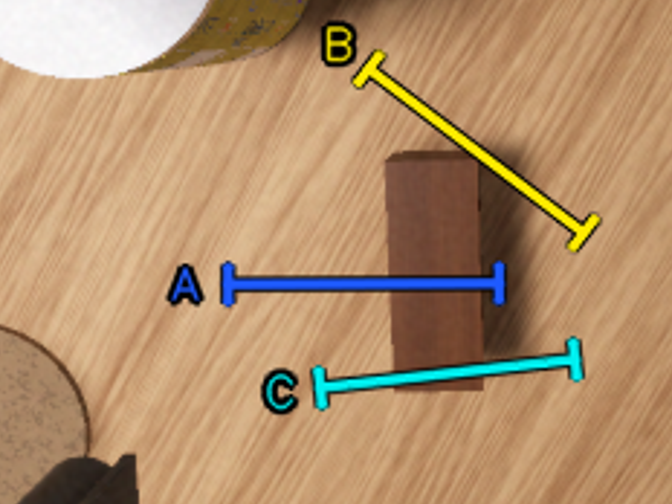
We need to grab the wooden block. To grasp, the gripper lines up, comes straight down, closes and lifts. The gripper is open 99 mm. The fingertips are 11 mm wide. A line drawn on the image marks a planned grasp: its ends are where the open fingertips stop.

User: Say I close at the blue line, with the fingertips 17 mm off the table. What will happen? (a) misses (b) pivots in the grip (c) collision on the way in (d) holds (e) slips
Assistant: d
